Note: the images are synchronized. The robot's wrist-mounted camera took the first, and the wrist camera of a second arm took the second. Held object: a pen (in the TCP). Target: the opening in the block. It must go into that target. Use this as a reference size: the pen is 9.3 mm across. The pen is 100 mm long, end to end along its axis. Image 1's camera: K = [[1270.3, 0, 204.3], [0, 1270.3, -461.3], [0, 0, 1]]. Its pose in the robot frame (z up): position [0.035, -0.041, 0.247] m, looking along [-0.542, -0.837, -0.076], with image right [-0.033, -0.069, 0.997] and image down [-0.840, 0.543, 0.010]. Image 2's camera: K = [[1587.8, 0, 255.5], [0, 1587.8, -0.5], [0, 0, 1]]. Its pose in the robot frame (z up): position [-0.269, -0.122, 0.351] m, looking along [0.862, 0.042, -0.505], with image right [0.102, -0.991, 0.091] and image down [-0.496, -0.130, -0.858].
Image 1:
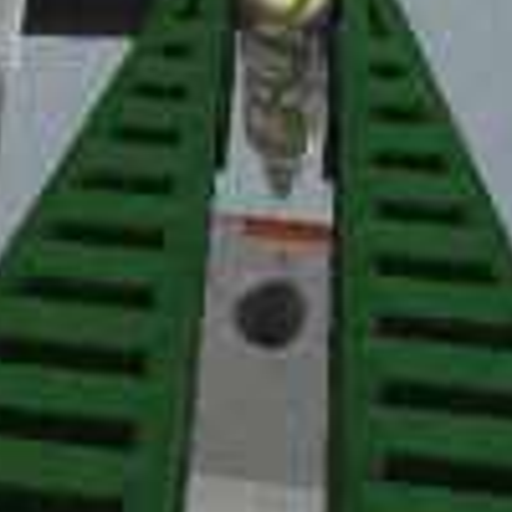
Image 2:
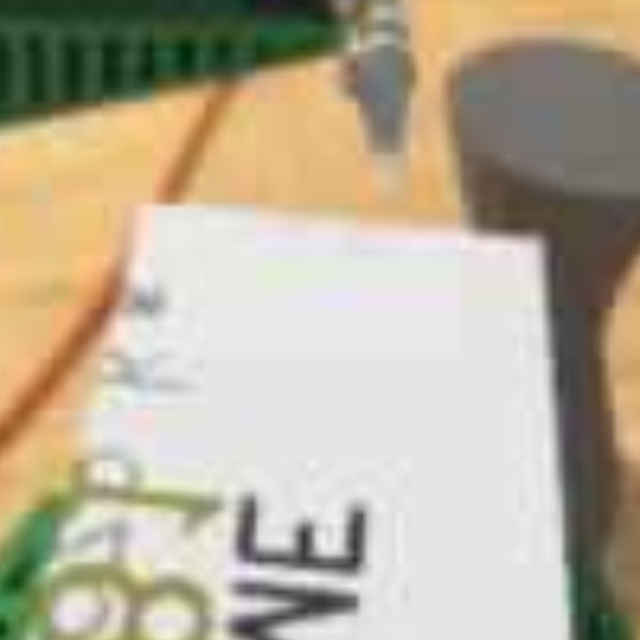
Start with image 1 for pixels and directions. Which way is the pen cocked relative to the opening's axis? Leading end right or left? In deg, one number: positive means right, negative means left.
0.3

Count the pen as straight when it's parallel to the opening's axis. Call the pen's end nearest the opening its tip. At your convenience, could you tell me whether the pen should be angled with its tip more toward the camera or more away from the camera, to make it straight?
Toward

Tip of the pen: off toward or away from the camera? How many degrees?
Away, 6.9°

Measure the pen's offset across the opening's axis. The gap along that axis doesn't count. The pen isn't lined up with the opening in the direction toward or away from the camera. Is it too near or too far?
Too far

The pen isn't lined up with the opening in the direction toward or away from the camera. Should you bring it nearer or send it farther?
Nearer
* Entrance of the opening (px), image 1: (269, 309)
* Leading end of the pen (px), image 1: (281, 206)
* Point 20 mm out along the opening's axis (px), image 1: (270, 230)
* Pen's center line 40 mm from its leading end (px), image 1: (283, 47)
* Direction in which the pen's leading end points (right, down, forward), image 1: [0.03, 0.77, 0.64]
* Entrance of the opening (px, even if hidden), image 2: (374, 345)
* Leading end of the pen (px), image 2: (395, 189)
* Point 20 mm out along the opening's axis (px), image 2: (381, 218)
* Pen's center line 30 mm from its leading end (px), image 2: (373, 43)
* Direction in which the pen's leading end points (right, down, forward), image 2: [0.02, 0.52, -0.86]
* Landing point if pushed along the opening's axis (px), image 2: (388, 336)
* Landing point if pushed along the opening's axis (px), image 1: (279, 300)
